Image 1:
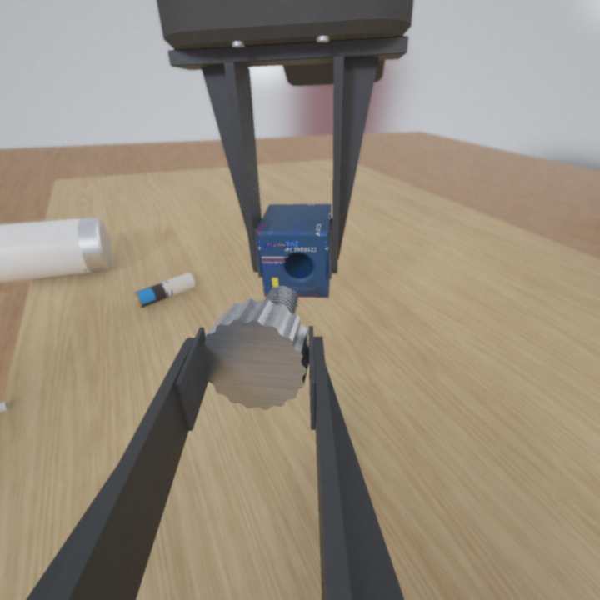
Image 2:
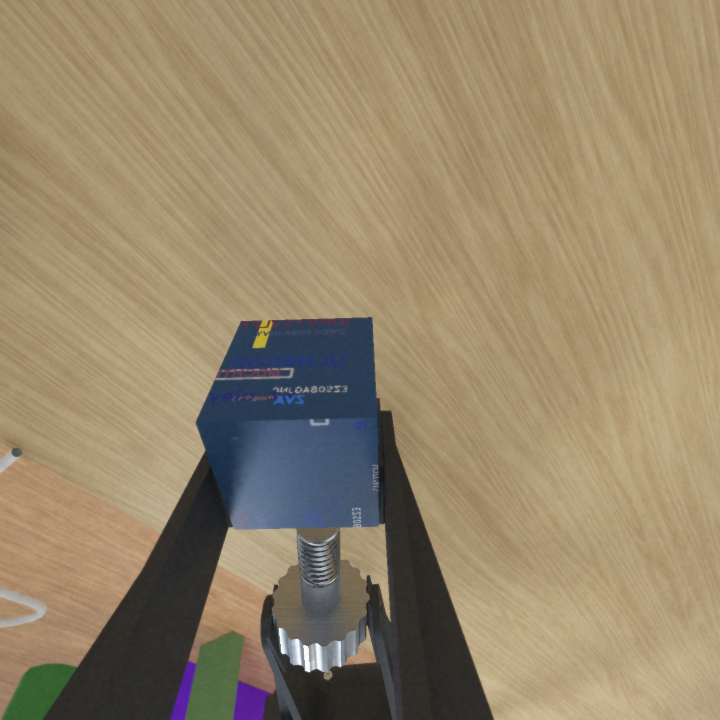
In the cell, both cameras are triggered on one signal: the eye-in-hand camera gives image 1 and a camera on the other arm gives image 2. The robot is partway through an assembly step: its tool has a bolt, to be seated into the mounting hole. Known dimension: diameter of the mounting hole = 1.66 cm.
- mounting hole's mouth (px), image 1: (298, 267)
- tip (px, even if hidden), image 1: (283, 299)
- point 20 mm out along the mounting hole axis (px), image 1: (294, 287)
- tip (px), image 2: (317, 525)
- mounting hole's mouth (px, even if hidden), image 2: (321, 469)
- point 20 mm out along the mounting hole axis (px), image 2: (327, 508)
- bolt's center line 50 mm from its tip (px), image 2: (321, 613)
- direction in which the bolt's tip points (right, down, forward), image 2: [0.01, -0.90, -0.44]
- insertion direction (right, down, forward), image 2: [-0.03, -0.81, -0.58]
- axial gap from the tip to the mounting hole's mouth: 30.4 mm
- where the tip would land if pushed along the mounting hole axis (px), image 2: (309, 468)
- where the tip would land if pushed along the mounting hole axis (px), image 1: (291, 268)

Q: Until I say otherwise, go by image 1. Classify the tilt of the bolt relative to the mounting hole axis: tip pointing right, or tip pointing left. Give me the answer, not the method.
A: right

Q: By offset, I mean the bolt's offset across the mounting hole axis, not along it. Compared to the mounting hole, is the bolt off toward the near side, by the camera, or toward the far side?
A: Toward the far side, 1.7 mm.

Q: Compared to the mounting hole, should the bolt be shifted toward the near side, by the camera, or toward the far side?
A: Toward the near side, 1.7 mm.

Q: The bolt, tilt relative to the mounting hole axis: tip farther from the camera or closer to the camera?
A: farther

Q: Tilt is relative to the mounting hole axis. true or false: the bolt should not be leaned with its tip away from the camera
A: true

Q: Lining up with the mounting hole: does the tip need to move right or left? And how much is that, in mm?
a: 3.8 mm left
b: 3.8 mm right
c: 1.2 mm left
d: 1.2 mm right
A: b

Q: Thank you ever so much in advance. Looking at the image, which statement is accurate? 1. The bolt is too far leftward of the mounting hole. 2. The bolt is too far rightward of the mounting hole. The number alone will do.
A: 1

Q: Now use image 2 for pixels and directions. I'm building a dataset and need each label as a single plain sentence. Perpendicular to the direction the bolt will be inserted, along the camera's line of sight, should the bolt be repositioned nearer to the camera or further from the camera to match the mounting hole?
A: It should be repositioned nearer to the camera.

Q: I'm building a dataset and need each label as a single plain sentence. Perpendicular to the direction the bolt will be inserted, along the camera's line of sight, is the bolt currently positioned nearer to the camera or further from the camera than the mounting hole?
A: It is positioned further from the camera.
